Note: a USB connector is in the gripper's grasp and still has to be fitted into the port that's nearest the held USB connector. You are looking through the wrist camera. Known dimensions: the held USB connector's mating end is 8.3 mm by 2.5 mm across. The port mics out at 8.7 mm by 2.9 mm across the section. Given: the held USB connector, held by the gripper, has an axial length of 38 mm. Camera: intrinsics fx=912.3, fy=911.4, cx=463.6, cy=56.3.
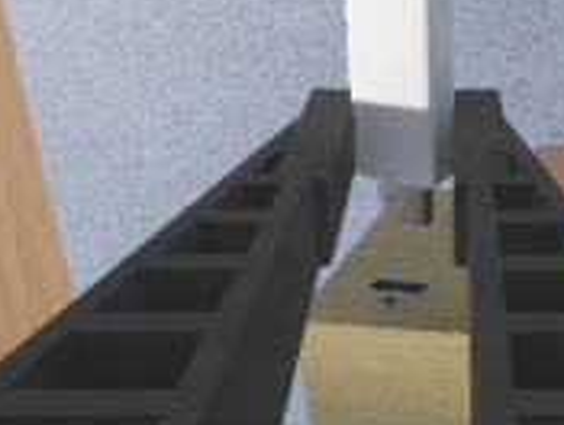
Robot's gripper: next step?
Swing the USB connector's back end 5° left, pivoting on its tip. Twist it 10° counterclockwise, as seen from its back end. Shift the USB connector 0.2 cm left and 0.5 cm closer to the camera. Then guide it straight in.
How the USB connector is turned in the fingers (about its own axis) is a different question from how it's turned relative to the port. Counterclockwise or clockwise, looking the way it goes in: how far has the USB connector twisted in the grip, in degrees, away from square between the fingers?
clockwise, 26 degrees
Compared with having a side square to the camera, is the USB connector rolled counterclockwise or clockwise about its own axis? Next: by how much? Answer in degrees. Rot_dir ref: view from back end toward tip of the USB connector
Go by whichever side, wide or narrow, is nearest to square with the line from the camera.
30° clockwise
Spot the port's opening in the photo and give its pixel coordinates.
(398, 286)
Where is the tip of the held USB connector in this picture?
(406, 218)
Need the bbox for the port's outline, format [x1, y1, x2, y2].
[368, 280, 428, 293]
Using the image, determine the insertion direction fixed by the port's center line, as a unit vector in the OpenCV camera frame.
[0.10, 0.96, 0.27]
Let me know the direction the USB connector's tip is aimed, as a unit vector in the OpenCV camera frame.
[0.01, 0.96, 0.29]
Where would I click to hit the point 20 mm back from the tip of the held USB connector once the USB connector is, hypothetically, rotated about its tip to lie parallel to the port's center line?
(389, 85)
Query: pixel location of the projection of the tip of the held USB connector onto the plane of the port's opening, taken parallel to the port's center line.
(413, 268)
